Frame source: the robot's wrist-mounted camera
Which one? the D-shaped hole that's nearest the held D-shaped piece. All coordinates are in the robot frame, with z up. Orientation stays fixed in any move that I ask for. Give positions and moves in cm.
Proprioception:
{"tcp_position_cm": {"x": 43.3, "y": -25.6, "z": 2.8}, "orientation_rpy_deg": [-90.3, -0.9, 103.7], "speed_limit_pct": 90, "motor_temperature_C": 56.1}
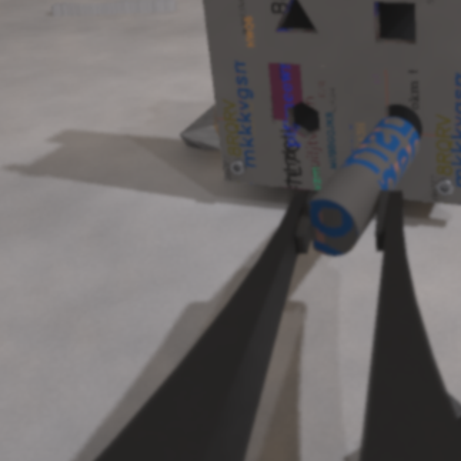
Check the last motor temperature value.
56.1 C
